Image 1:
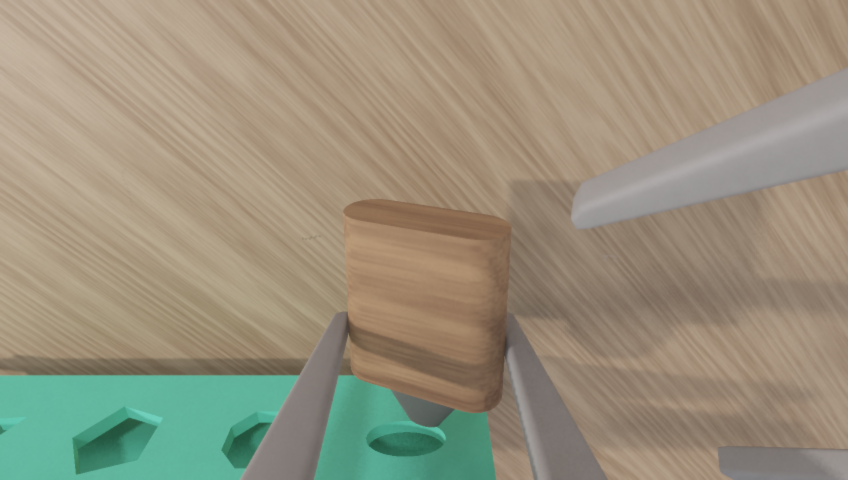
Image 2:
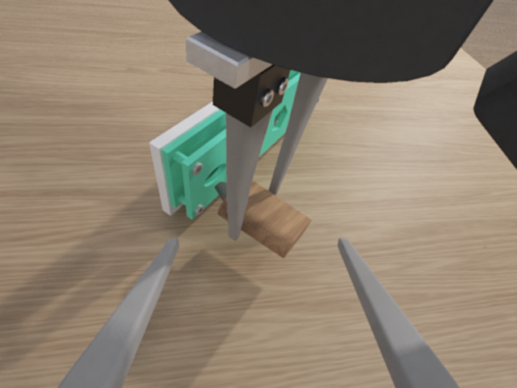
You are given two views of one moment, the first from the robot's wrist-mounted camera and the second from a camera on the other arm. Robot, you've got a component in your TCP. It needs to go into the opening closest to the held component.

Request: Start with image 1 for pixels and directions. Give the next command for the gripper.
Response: Swing the component's back end 3° closer to the camera, pivoting on its tip. Roll it 23° counterclockwise, as seen from its back end. Shift the component 4.8 mm left. Then guide it straight in.
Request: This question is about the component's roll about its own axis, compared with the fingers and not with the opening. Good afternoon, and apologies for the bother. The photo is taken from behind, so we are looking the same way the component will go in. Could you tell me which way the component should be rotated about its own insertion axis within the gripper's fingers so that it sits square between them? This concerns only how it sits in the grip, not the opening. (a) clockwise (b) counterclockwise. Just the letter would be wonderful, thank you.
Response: b
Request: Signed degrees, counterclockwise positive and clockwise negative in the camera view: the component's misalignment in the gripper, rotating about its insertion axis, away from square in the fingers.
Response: -23°
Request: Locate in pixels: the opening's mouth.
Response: [405, 438]
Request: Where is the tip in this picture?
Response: [423, 419]
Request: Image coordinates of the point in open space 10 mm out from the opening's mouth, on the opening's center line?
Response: [405, 410]
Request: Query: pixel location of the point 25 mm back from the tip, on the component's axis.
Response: [423, 340]
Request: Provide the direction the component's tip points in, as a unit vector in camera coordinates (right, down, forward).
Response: [0.00, 0.91, 0.42]
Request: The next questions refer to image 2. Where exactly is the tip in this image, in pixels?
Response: [218, 184]
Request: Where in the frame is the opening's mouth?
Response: [215, 174]
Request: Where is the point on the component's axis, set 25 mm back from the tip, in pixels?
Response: [252, 207]
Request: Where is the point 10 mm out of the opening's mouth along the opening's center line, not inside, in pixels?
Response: [228, 182]
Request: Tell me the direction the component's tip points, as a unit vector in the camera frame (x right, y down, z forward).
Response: [-0.81, -0.53, 0.24]
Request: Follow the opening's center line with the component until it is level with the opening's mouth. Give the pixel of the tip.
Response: [210, 179]
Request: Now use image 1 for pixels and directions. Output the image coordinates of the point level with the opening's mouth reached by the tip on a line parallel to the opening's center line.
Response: [423, 437]
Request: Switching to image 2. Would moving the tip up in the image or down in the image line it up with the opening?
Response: Up
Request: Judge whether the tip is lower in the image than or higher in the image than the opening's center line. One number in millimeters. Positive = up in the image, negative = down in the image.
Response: -4.1
